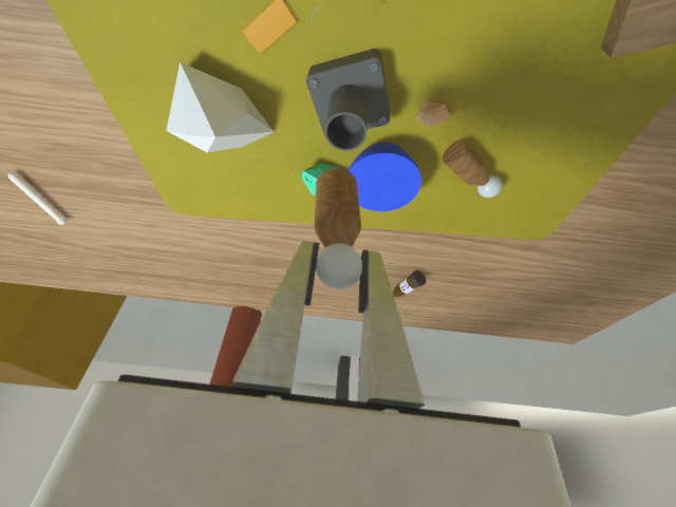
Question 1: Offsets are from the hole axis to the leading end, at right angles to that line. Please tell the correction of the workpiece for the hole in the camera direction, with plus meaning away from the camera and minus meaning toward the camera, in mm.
+4.1 mm
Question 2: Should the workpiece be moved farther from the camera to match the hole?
Yes
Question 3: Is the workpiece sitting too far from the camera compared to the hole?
No
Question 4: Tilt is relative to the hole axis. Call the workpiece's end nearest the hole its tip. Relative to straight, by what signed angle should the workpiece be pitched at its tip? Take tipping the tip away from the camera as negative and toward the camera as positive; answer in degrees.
+2°
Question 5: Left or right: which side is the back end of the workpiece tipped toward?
Right
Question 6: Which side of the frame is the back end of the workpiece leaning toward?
Right
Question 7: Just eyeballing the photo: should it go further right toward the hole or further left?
It should go further right.
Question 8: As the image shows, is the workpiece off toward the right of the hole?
No
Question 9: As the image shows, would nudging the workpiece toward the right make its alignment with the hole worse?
No
